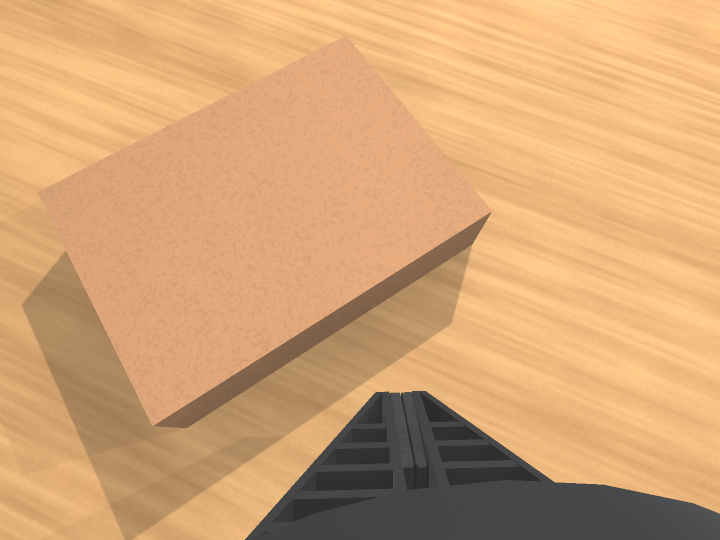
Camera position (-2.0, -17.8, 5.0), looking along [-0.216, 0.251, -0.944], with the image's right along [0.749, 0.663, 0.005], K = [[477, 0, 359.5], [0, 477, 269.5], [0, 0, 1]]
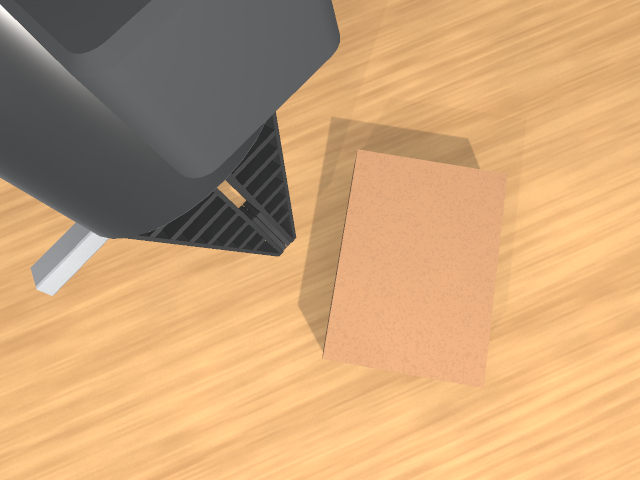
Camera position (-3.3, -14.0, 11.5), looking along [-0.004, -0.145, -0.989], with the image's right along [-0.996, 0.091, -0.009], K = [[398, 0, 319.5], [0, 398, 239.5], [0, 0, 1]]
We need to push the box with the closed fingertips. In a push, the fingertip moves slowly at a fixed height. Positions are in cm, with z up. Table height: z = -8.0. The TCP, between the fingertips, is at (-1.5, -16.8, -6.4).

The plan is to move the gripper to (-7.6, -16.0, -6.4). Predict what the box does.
It slides, and turns clockwise by about 20° (seen from above).

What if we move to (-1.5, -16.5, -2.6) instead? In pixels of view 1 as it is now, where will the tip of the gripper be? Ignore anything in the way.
(432, 390)

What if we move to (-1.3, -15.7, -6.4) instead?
(436, 385)

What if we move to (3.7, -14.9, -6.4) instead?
(641, 513)
